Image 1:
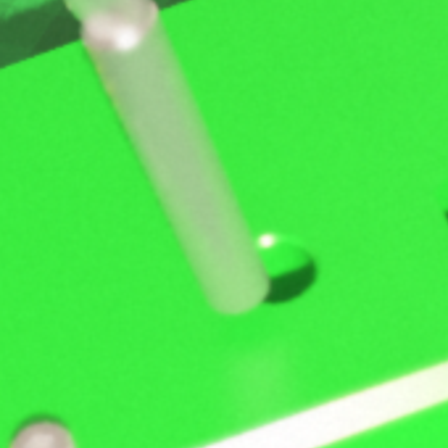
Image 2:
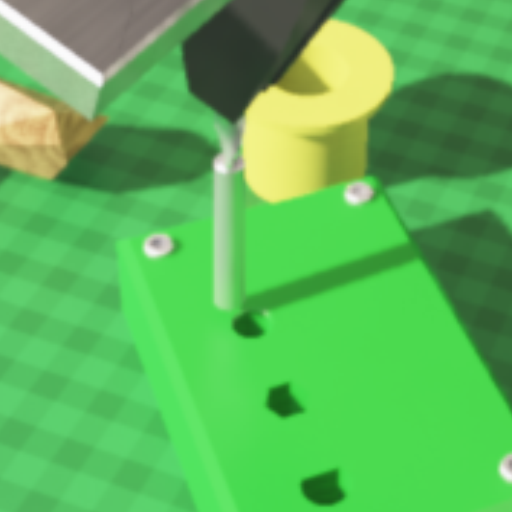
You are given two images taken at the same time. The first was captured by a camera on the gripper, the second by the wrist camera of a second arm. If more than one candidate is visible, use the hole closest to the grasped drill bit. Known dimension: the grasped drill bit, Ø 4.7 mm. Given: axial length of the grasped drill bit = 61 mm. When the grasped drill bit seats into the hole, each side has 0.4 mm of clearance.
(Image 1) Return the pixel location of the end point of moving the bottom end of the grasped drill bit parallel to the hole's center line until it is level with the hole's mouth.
(244, 309)
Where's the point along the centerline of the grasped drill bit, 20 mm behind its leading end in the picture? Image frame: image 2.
(229, 200)
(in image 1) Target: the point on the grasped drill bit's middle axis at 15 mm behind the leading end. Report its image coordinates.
(177, 152)
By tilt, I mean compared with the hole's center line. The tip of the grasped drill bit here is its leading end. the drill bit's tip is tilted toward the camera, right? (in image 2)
yes
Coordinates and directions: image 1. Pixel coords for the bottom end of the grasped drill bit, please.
(238, 290)
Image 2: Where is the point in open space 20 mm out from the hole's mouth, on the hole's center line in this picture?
(250, 231)
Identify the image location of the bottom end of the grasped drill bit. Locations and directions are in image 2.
(229, 302)
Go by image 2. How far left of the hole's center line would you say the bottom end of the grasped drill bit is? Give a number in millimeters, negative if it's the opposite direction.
3.3
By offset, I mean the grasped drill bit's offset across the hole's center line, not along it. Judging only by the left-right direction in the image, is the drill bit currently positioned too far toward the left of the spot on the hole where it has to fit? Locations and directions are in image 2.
Yes
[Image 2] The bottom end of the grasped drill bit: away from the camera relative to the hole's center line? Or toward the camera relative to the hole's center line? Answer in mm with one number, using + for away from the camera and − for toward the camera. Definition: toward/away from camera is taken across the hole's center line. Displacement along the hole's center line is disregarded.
2.4
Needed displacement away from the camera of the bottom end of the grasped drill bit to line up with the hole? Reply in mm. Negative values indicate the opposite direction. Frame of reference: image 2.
-2.4
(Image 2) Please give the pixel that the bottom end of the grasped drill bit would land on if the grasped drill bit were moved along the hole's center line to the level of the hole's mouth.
(229, 312)
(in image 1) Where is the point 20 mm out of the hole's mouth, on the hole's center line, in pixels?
(229, 81)
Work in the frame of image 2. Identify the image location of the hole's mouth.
(252, 323)
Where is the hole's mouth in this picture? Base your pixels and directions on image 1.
(276, 269)
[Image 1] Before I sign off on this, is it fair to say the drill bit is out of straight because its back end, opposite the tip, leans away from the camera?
Yes
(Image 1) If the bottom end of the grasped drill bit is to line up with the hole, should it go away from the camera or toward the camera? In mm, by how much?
Away, 2.8 mm
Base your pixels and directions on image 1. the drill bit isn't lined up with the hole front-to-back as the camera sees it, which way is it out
forward, toward the camera
